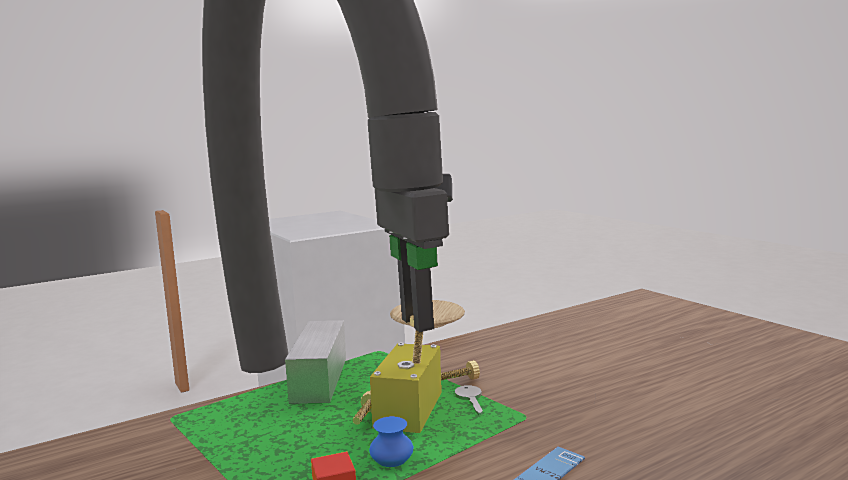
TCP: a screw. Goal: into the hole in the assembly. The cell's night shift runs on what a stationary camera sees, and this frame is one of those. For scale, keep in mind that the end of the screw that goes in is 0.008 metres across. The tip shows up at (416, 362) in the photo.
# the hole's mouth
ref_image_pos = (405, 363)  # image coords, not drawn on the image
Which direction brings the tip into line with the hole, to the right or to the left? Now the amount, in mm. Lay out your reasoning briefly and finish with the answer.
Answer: Tip at (416, 362), hole at (405, 363)
Gap along the axis ≈ 0.7 mm
Pushed straight in, it lands at (416, 363)
Its miss has a component of 10.4 px to the right
Scale that way ≈ 1.08 px/mm
Offset = 10.4 / 1.08 = 9.6 mm
Final answer: left, 9.6 mm
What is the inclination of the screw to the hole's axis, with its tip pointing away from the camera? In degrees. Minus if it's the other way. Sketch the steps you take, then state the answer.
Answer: If it were straight, the screw would be seen about 68° from end-on
It's seen about 71° from end-on
Its back end leans 71 - 68 = 3° further from the camera, so its tip points nearer to the camera
Final answer: -3
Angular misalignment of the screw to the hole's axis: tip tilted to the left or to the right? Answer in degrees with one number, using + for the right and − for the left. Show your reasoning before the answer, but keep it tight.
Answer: Tip at (416, 362)
20 mm back along its center line: (418, 341)
If it were straight, that would be at (415, 342)
The difference has a component of 2.9 px to the right
At about 1.09 px/mm, that's 2.9 / 1.09 = 2.7 mm
Its back end leans asin(2.7 / 20) = 8° that way, so its tip points to the left
Final answer: -8
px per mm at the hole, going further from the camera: 0.4
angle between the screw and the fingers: 10°
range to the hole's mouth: 59.2 cm
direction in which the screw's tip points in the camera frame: [-0.10, 0.98, 0.15]
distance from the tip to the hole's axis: 9.6 mm
